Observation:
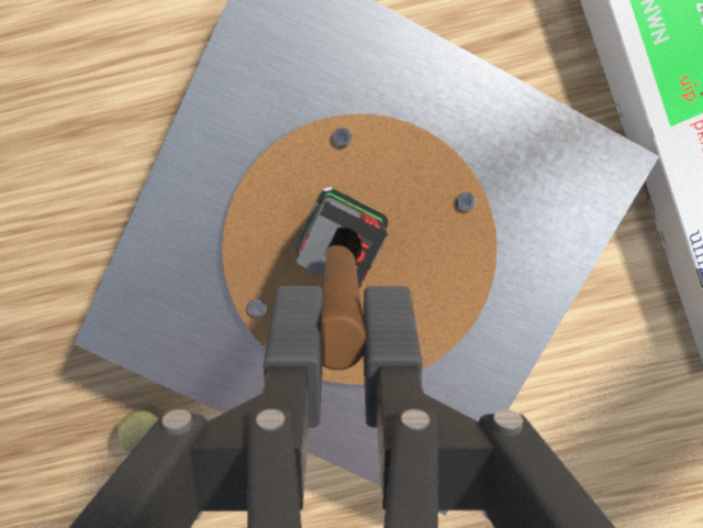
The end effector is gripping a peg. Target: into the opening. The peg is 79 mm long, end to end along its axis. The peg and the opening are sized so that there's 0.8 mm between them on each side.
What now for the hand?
Turn the peg 27° clockwise, as seen from its back end. Move the peg 1.5 mm right and 3.3 mm up in the image. Then guide it straight in.
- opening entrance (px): (341, 247)
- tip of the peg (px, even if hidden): (336, 263)
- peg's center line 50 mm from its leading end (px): (337, 306)
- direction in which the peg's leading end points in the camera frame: [-0.02, -0.22, 0.98]
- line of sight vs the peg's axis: 12°

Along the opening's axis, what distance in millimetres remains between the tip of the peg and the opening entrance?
Unclear when looking along the axis: roughly 2 to 25 mm. A look from the side would help.
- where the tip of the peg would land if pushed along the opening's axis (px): (337, 257)
